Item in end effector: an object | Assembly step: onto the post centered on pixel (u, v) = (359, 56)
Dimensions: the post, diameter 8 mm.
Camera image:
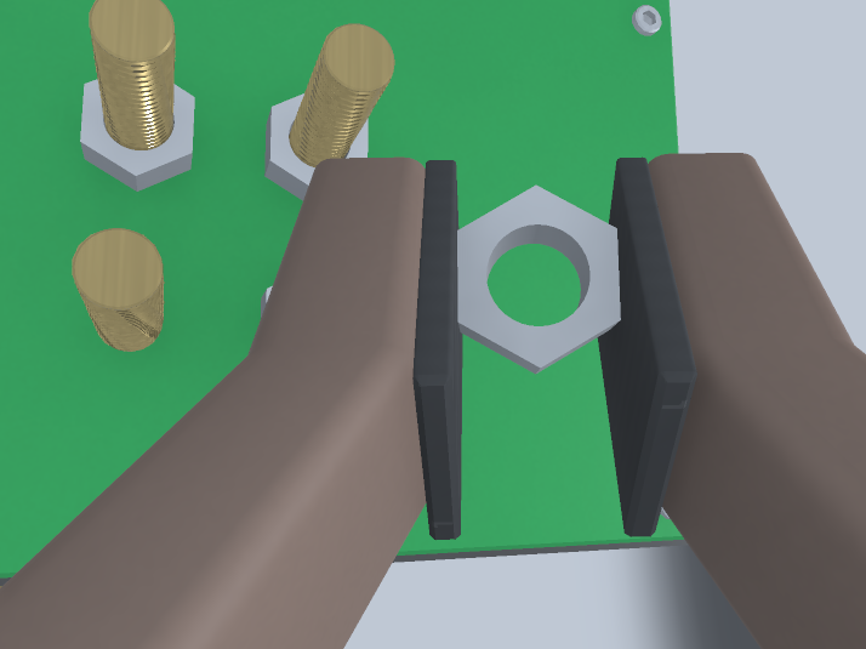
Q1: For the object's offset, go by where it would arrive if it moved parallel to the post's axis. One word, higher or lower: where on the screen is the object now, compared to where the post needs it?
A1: lower
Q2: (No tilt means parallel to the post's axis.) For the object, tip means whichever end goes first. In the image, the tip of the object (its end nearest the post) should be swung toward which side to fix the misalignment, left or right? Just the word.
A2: left
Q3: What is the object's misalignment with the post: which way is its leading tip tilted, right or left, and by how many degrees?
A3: Right, 20 degrees
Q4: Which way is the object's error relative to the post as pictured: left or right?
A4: Right
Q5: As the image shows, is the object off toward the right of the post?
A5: Yes
